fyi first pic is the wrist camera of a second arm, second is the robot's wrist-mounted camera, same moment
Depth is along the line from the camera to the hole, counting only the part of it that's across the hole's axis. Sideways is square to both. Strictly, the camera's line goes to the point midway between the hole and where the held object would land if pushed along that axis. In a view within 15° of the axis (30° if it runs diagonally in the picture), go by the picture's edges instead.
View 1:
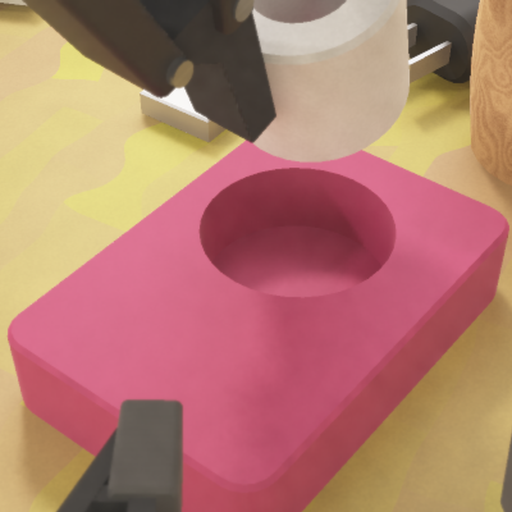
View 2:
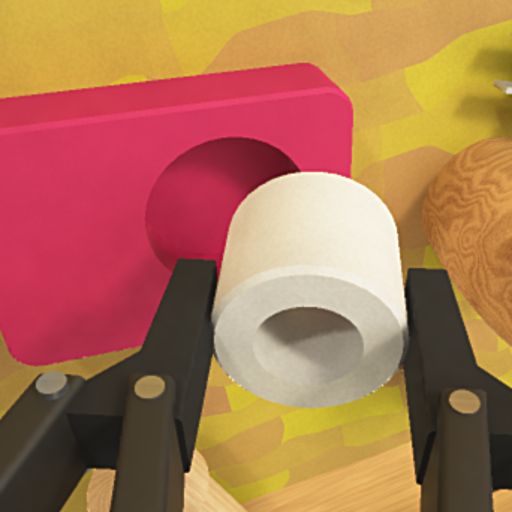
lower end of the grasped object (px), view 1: x=318, y=86
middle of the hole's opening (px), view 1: x=297, y=228
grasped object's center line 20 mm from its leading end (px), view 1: x=307, y=20
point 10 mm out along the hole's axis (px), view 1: x=298, y=192
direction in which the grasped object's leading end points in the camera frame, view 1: [0.18, 0.44, 0.88]
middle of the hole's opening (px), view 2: x=230, y=217
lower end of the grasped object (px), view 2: x=312, y=246
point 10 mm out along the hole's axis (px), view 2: x=239, y=237
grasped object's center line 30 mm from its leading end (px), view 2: x=308, y=343
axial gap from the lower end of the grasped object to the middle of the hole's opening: 26.9 mm
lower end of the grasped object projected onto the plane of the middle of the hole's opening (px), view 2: x=279, y=191
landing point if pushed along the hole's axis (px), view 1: x=313, y=189

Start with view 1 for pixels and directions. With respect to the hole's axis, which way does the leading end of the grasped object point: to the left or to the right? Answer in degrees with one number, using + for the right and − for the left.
8

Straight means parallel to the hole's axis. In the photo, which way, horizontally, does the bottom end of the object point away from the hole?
Right

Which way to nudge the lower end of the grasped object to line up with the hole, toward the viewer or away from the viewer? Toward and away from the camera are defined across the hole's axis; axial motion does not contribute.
toward

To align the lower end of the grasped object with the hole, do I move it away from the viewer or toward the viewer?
toward

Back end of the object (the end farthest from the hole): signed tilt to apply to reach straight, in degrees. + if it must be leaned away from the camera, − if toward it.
19°

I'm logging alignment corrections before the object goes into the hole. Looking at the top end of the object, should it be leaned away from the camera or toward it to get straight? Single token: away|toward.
away

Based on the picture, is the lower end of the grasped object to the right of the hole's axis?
yes

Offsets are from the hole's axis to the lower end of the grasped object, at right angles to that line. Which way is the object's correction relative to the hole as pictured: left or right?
Left

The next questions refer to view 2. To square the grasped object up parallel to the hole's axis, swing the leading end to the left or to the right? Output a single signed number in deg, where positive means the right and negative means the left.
-20

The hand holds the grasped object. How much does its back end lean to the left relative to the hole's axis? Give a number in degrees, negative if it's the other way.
20
